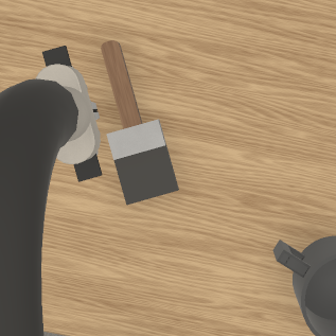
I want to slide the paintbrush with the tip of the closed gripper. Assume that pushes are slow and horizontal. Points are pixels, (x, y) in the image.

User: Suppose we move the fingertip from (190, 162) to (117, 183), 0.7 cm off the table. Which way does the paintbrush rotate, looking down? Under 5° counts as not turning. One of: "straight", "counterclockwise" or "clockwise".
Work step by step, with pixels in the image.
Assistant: In the image, it goes mostly left.
The center of mass is at (135, 134).
The push's line passes below the center of mass.
Pushing left, below the center of mass, turns it clockwise.
Answer: clockwise
